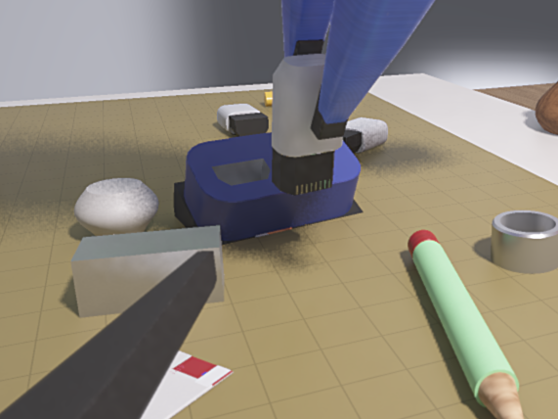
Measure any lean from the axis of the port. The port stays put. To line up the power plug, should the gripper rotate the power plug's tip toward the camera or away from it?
Rotate the tip 11° away from the camera.
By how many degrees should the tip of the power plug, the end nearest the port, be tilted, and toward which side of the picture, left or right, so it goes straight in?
7° to the left
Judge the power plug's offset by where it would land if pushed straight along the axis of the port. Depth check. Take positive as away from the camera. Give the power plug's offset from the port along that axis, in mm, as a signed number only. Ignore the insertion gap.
-26
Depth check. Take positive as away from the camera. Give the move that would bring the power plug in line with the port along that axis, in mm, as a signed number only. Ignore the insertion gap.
+26
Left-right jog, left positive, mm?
24 mm
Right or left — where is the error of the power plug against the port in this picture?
Right
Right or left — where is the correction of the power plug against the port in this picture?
Left
